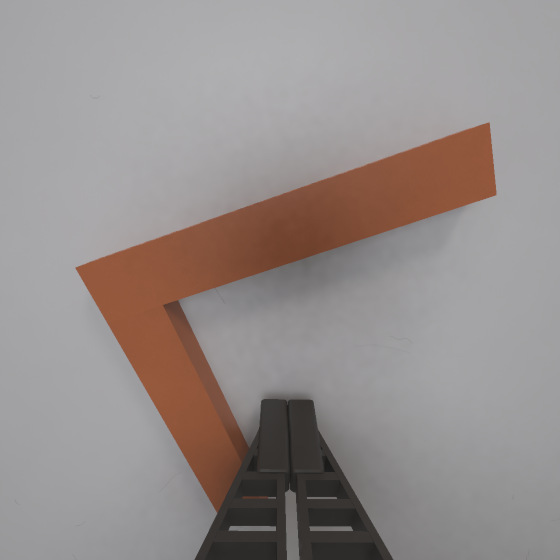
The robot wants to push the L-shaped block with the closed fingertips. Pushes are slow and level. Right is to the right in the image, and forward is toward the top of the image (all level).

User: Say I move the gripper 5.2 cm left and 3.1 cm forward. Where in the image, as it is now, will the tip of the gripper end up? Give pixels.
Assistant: [140, 339]

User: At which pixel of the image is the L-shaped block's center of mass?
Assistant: [240, 325]

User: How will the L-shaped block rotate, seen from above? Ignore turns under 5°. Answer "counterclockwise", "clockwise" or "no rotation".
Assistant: clockwise
